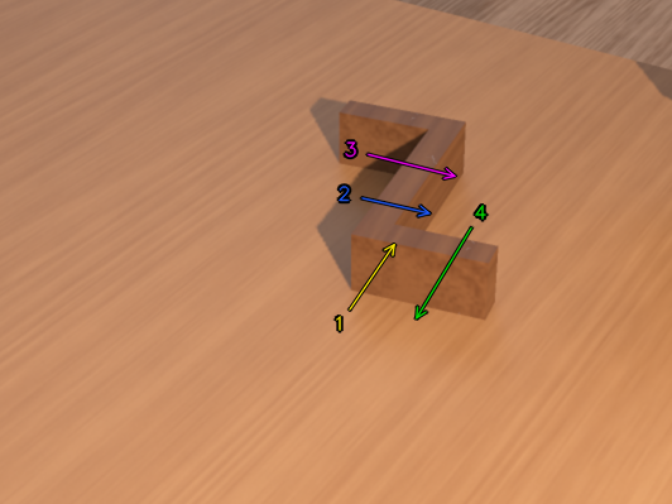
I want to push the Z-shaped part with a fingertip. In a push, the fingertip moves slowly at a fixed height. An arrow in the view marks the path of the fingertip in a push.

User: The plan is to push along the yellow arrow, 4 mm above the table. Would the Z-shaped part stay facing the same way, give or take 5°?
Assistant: Yes.

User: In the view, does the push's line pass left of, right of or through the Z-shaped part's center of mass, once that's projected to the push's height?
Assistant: Through it

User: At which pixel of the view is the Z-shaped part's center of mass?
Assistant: [411, 201]

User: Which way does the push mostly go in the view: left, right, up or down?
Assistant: up
